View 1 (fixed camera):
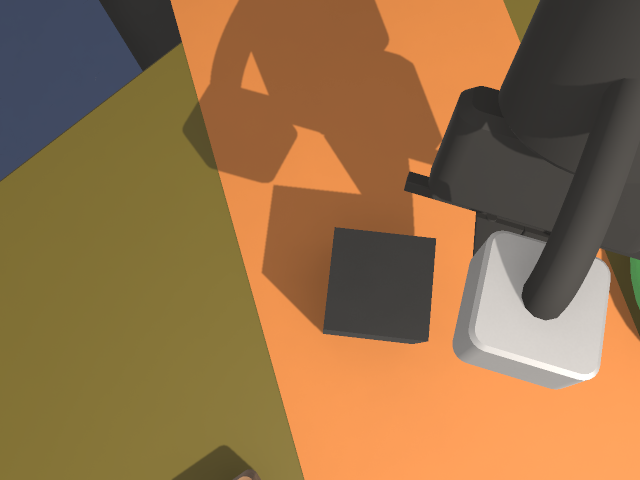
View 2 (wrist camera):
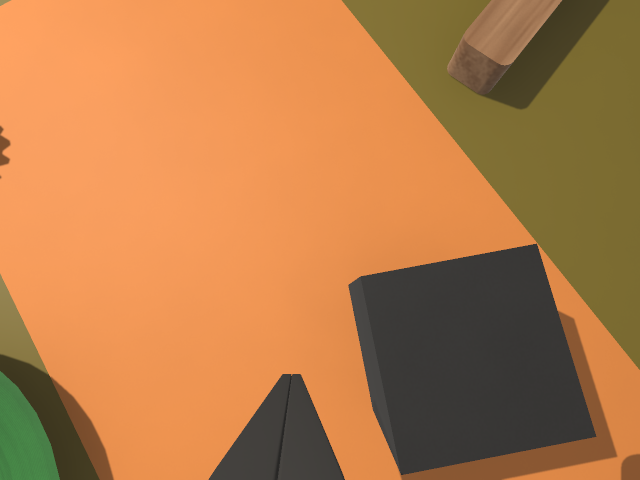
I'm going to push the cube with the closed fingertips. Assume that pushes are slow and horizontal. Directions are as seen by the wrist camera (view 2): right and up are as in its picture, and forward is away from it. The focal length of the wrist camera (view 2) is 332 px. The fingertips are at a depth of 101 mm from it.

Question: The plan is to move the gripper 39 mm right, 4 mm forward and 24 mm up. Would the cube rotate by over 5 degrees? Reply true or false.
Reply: true
